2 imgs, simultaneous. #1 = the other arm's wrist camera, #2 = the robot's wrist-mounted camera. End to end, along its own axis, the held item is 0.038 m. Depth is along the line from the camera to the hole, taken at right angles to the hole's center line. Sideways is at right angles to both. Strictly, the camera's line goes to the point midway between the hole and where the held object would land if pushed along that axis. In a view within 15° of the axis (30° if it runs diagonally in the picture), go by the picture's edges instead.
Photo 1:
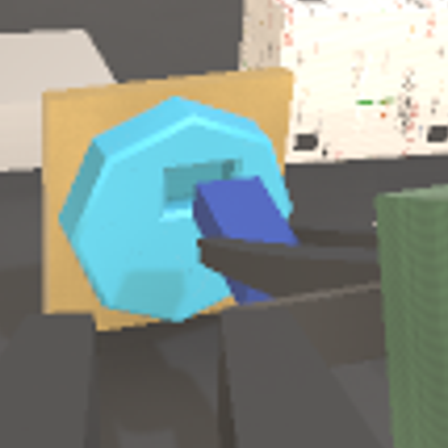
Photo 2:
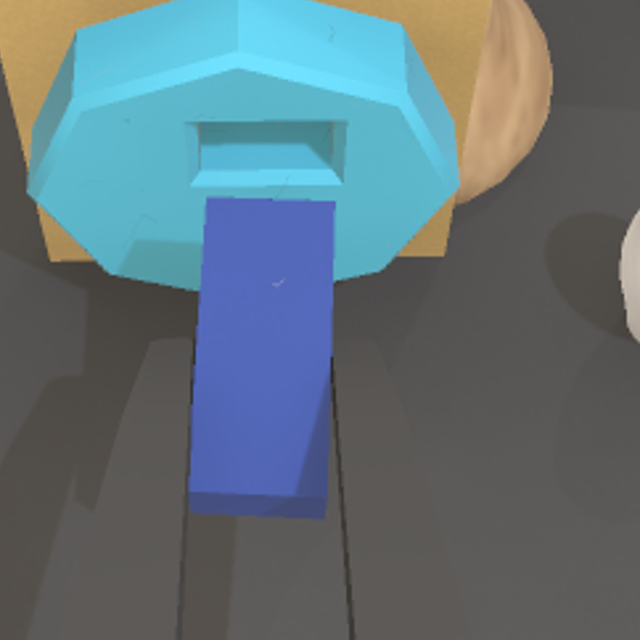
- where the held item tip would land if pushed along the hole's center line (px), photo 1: (204, 171)
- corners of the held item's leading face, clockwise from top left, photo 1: (195, 182), (259, 176), (253, 208), (191, 215)
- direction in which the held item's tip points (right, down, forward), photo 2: [0.06, -0.91, 0.41]
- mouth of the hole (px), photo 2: (265, 154)
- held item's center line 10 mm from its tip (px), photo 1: (238, 220)

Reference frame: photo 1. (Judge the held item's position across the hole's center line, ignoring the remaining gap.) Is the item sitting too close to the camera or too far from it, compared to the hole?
Too close

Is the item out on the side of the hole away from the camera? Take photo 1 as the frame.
No
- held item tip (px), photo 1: (225, 195)
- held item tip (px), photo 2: (270, 215)
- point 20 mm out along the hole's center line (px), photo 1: (231, 227)
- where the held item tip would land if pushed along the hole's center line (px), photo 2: (269, 131)
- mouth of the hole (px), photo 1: (201, 189)
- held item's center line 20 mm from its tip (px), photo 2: (264, 360)
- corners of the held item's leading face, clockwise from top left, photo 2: (206, 196), (335, 201), (332, 234), (209, 230)

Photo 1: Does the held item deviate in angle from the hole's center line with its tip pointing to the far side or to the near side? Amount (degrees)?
near side, 3.7 deg

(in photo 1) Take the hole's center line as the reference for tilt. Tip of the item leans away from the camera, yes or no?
No
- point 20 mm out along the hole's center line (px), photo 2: (267, 279)
